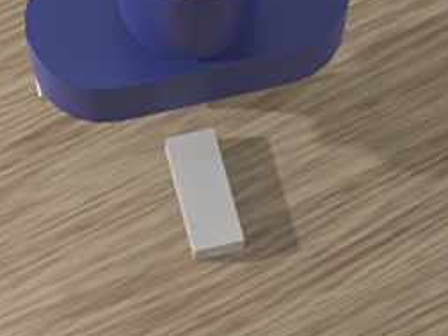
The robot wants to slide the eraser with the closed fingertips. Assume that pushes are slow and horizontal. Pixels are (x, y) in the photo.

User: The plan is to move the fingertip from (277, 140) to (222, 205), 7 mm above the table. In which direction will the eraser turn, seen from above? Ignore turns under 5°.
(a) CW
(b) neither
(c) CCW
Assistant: a
